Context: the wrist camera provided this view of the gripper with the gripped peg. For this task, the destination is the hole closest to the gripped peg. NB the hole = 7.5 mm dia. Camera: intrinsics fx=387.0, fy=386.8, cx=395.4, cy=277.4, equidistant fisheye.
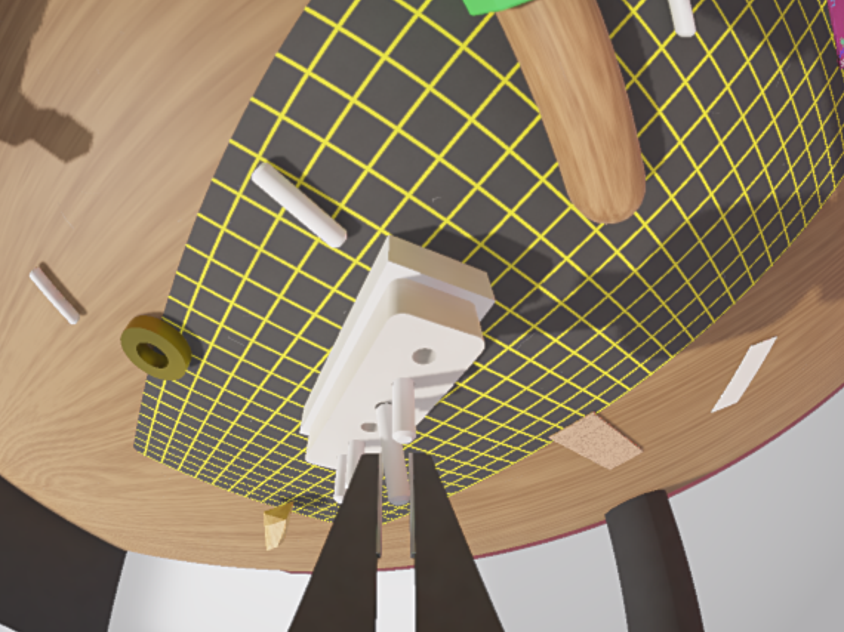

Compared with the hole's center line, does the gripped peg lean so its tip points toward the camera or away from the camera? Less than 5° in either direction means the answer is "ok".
ok

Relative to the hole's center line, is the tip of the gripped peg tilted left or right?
Left

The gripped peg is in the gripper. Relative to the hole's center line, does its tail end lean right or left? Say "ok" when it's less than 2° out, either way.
Right

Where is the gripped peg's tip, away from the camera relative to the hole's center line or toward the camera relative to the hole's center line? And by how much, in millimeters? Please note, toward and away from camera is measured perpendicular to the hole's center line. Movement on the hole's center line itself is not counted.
1 mm toward

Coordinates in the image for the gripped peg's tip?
(385, 407)

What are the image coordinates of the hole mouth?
(385, 407)

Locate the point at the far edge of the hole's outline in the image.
(385, 413)

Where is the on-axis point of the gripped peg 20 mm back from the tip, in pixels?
(393, 458)

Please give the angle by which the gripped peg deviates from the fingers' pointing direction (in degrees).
8

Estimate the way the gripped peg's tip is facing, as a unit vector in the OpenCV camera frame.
[-0.14, -0.62, 0.77]

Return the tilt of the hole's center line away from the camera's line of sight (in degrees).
56

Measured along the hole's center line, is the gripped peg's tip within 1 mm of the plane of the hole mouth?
Yes

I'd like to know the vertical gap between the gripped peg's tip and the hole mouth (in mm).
0

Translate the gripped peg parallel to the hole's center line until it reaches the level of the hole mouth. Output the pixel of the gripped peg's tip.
(385, 405)

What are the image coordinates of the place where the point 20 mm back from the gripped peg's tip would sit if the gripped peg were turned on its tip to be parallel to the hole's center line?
(384, 457)

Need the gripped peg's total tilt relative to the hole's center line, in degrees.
8
